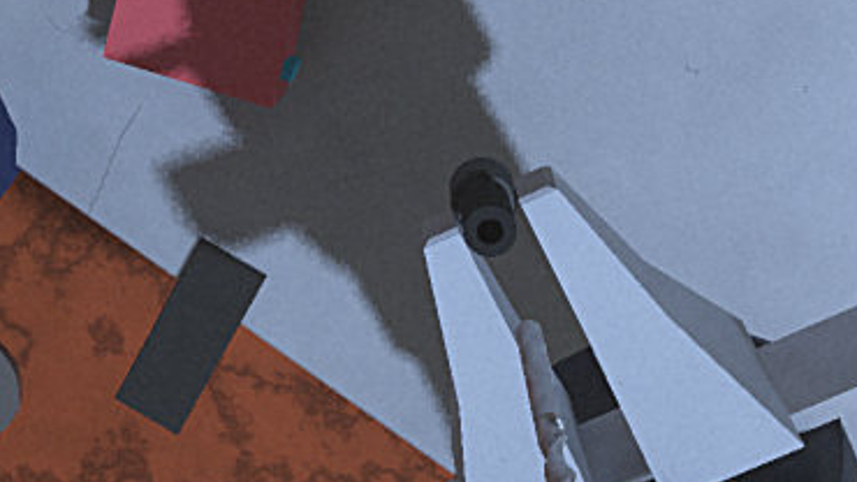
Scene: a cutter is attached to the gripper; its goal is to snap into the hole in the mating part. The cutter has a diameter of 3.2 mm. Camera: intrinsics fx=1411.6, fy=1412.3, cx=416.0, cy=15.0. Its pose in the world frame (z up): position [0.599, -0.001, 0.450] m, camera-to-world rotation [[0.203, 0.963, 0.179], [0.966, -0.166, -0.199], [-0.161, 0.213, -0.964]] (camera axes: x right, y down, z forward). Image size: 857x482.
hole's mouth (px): x=490, y=231
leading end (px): x=528, y=331
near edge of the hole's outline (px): x=487, y=218
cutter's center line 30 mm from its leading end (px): x=555, y=449
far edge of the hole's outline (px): x=493, y=244
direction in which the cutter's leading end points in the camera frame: [-0.01, -0.18, 0.98]
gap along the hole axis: 57.8 mm
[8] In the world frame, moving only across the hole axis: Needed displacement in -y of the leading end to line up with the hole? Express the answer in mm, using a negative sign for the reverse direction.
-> 2.2
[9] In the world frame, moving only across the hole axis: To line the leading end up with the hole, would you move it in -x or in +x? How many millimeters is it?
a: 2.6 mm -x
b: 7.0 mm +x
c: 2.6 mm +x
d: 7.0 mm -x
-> b
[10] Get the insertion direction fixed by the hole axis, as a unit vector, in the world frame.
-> [0.00, -0.18, -0.98]
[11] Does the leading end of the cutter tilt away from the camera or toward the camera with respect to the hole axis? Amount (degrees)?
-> 0°
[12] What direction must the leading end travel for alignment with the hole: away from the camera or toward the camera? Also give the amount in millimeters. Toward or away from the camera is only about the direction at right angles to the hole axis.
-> away, 7.0 mm
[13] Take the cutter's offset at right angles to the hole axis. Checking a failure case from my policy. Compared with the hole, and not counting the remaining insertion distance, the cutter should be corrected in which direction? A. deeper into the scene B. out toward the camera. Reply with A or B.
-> A
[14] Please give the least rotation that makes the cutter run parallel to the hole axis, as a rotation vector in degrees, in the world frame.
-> [0, 0, 0]
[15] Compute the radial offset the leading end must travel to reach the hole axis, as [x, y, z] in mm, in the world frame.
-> [7.0, -2.2, 0.4]
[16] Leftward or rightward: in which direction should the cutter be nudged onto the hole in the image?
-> Leftward
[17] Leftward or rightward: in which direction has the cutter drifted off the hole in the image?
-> Rightward
